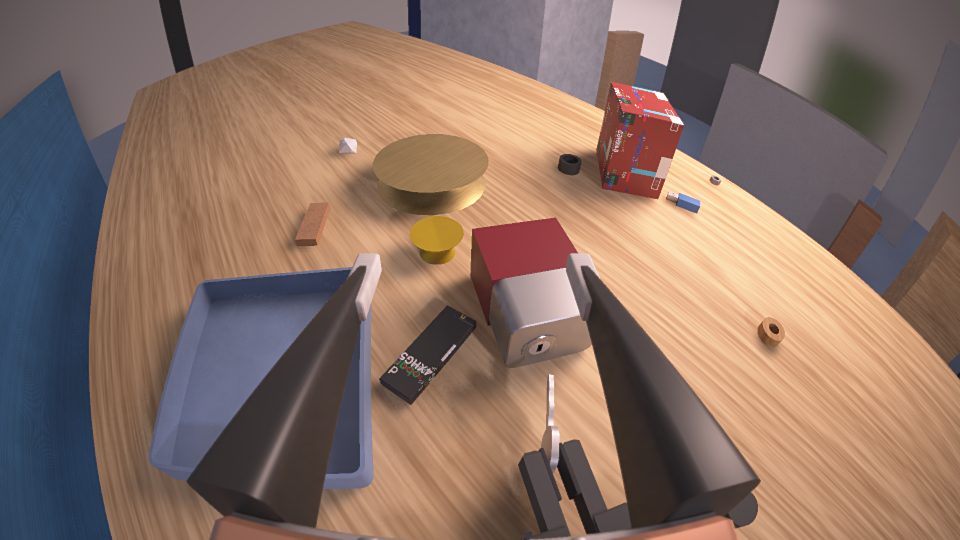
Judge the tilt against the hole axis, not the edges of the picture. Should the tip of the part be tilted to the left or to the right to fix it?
The tip should be tilted to the left.

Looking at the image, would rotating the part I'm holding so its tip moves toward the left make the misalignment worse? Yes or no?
No
